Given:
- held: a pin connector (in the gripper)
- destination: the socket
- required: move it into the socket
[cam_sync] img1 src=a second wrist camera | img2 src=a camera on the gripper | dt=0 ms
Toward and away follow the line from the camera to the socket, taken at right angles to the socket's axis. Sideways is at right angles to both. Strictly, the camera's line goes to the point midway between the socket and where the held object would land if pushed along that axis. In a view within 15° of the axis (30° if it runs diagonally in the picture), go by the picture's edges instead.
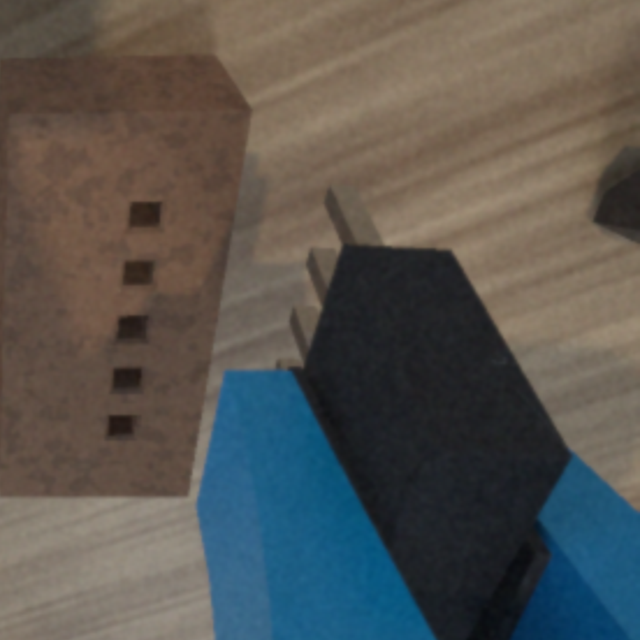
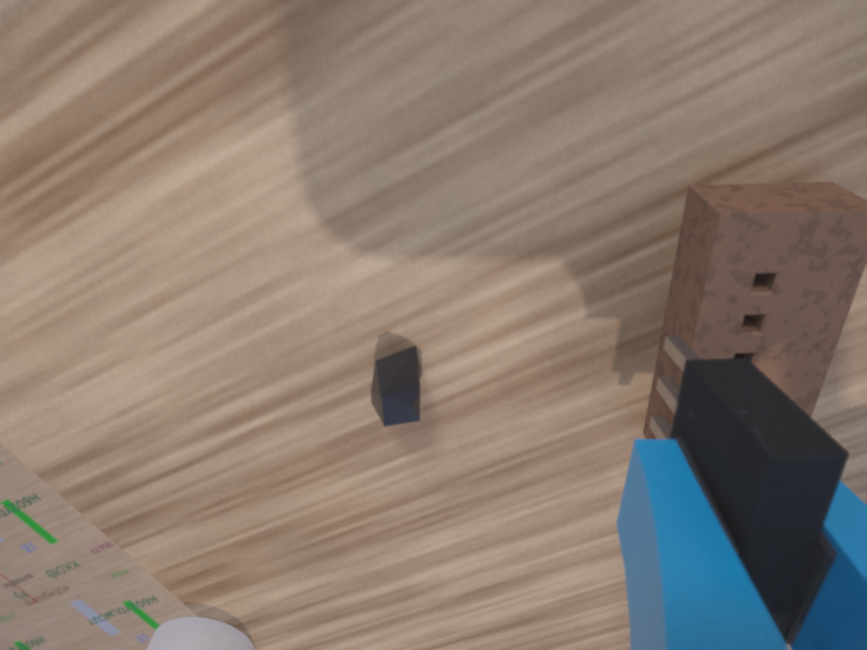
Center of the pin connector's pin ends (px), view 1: (302, 313)
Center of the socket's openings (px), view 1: (133, 329)
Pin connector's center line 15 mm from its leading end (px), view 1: (339, 417)
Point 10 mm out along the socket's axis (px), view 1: (149, 386)
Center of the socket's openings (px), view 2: (743, 362)
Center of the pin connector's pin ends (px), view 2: (656, 421)
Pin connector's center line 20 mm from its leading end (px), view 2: (707, 497)
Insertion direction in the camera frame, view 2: [0.03, -0.50, 0.86]
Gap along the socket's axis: 7.1 mm
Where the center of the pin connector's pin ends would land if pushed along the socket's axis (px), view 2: (645, 397)
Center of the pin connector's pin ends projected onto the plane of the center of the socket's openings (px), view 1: (282, 276)
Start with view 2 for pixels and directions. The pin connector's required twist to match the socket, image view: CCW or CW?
CCW
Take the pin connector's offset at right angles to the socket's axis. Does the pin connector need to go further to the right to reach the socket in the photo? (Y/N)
Y
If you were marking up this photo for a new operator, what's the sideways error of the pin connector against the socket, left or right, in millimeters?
Left, 18.0 mm
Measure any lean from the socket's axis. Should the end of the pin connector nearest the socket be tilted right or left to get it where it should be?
right
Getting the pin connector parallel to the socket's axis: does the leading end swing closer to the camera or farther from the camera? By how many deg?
1 deg closer
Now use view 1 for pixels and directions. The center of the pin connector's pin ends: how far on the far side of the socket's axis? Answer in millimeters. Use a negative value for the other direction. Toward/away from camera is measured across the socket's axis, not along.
-0.3
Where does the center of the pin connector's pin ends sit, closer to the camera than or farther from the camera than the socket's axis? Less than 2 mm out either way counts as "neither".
neither
